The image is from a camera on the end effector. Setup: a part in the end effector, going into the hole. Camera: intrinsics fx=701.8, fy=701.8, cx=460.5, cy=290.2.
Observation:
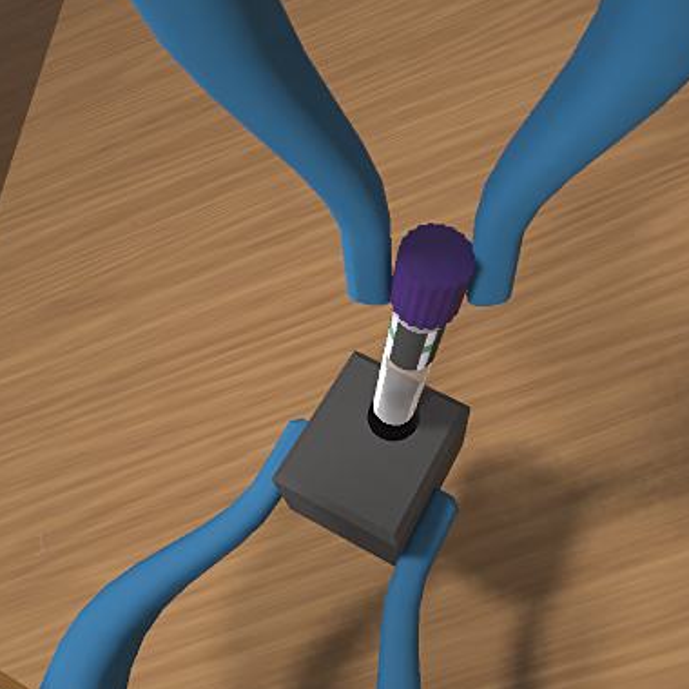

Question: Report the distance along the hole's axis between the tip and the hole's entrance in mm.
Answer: 0.7 mm
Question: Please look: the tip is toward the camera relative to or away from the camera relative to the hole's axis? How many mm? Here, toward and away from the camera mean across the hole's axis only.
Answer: away, 1.9 mm
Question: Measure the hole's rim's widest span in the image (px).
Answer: 53 px
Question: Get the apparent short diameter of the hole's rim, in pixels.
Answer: 50 px
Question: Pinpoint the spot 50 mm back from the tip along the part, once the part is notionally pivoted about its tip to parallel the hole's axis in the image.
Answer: [387, 295]
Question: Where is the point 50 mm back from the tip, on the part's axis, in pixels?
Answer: [425, 296]
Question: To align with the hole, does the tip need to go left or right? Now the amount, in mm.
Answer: left, 0.2 mm
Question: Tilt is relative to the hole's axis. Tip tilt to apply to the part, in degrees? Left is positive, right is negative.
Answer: -7°
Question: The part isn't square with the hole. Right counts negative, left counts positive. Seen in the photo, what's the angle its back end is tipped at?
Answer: -7°
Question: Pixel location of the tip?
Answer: [394, 406]
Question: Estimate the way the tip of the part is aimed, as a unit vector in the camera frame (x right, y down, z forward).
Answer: [-0.18, 0.50, 0.85]
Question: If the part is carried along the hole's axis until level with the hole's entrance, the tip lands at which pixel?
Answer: [394, 407]
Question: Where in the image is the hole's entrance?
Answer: [393, 415]
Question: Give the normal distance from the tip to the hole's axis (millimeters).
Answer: 1.9 mm
